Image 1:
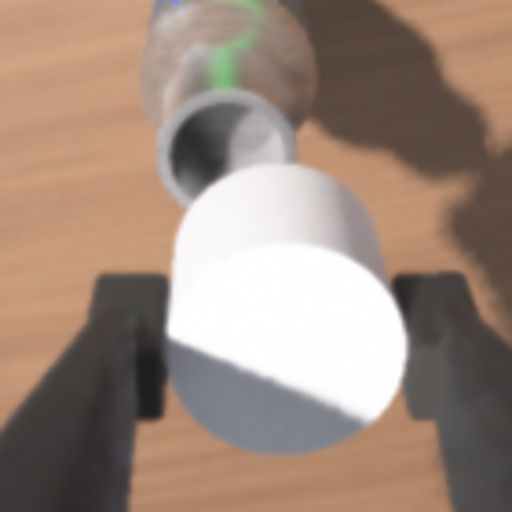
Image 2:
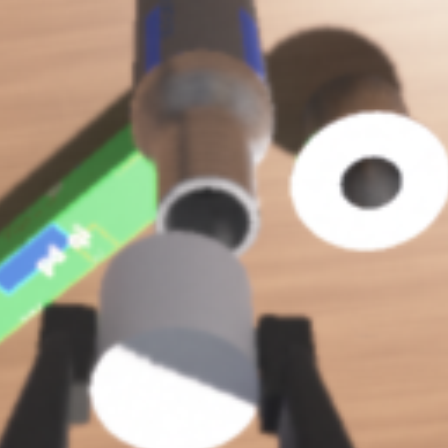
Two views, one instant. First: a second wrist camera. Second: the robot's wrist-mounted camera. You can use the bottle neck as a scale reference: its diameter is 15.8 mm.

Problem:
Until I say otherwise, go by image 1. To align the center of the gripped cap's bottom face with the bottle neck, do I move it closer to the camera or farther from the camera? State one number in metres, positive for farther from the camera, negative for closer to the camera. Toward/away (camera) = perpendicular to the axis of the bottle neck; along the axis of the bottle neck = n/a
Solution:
-0.0032
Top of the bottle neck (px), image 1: (226, 157)
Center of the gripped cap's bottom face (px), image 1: (277, 259)
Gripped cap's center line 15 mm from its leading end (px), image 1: (283, 327)
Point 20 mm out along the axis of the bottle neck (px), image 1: (226, 225)
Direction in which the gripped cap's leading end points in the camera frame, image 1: [0.00, -0.26, 0.97]
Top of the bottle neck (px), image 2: (207, 223)
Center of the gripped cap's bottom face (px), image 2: (175, 292)
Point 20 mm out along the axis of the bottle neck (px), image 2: (210, 305)
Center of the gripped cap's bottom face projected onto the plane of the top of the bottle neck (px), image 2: (174, 205)
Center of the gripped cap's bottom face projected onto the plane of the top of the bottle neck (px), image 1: (271, 182)
